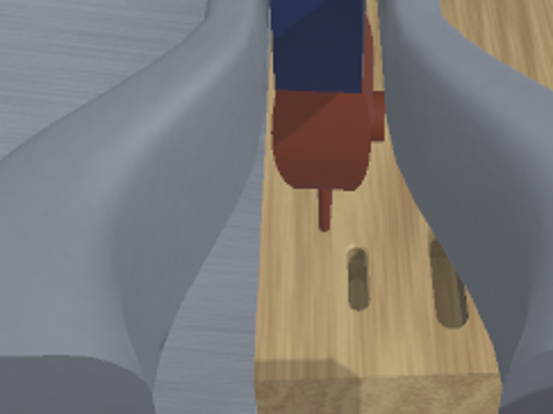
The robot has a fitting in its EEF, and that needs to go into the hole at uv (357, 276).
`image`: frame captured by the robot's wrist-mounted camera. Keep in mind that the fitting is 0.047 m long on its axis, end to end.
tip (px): (326, 203)
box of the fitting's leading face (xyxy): [318, 175, 334, 233]
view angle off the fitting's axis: 38°
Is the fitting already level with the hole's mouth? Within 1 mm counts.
no
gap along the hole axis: 18.3 mm
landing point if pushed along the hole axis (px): (331, 308)
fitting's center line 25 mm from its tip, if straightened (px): (318, 18)
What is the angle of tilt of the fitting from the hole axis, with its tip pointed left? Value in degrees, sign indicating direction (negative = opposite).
+1
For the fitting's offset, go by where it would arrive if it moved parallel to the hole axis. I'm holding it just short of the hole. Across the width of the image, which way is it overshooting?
To the left.
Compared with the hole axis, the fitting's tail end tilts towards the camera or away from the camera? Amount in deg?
0°
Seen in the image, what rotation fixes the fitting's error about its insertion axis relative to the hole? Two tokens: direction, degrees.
anticlockwise 4
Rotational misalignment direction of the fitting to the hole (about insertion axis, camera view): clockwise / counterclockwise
clockwise
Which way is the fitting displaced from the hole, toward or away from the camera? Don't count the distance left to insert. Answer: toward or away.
toward
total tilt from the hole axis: 1°
